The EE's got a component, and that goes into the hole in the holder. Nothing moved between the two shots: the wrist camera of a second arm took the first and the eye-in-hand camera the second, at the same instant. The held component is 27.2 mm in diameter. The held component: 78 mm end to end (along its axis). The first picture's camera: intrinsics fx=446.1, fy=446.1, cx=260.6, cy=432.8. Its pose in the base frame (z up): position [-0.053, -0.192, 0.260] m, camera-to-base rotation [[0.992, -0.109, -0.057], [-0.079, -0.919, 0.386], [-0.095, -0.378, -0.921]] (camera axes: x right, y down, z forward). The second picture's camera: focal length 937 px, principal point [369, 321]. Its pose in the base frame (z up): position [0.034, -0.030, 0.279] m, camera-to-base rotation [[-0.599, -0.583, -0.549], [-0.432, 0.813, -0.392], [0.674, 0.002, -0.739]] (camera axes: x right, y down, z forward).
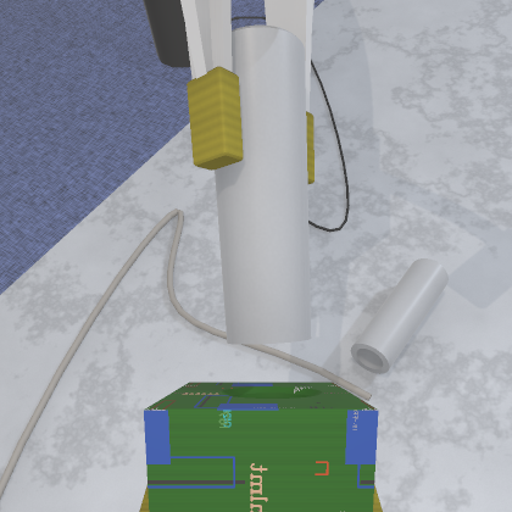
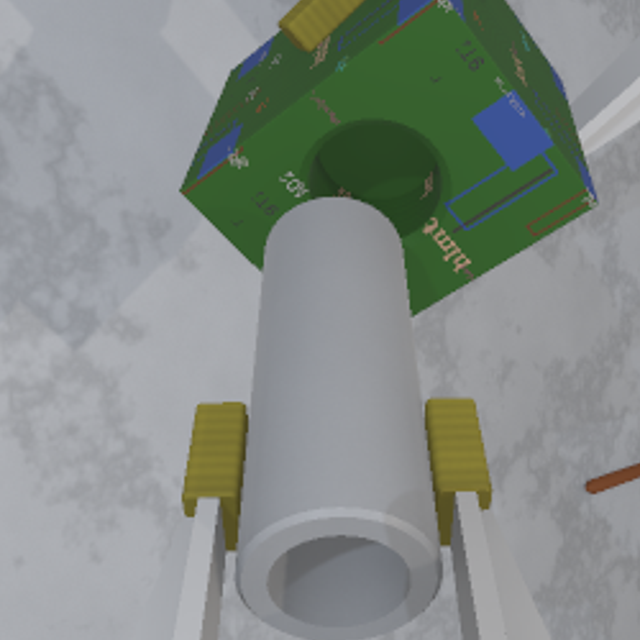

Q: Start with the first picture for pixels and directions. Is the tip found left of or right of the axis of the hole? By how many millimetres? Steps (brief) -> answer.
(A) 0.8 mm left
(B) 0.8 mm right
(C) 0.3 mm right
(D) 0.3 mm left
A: Tip at [269, 340], hole at [271, 391]
Gap along the axis ≈ 15.5 mm
Pushed straight in, it lands at [268, 388]
Its miss has a component of 2.4 px left
Scale that way ≈ 3.13 px/mm
Offset = 2.4 / 3.13 = 0.8 mm
So: A
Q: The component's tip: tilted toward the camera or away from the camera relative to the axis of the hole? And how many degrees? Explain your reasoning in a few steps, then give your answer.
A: If it were straight, the component would be seen about 90° from end-on
It's seen about 86° from end-on
Its tail end leans 90 - 86 = 4° toward the camera, so its tip points away from the camera
So: 4° away
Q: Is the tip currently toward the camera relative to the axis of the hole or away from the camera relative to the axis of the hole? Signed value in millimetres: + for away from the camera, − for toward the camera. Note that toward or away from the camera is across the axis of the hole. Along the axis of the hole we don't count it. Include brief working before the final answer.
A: The first picture: tip at [269, 340], hole at [271, 391]
The second picture: tip at [333, 257], hole at [374, 190]
Let g be the gap along the axis, d the offset away from the first picture's camera, and s the offset to the right in the first picture
s ≈ -0.8 mm
In the first picture it looks 16.6 mm out along the axis: 0.99 g + 0.12 d = 16.6
In the second picture it looks -6.8 mm across the axis (right is positive): -0.75 d - 0.67 s = -6.8
Solving: g = 15.6 mm, d = 9.8 mm
So: +9.8
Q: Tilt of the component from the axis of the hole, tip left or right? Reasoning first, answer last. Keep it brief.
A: Tip at [269, 340]
50 mm back along its center line: [260, 166]
If it were straight, that would be at [269, 170]
The difference has a component of 8.7 px left
At about 3.38 px/mm, that's 8.7 / 3.38 = 2.6 mm
Its tail end leans asin(2.6 / 50) = 3° that way, so its tip points right
So: right
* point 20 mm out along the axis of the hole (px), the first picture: [271, 325]
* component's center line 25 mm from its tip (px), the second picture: [335, 335]
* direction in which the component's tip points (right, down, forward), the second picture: [-0.04, -0.60, 0.80]
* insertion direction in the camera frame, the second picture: [0.05, -0.60, 0.80]
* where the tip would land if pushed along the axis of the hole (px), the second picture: [339, 217]
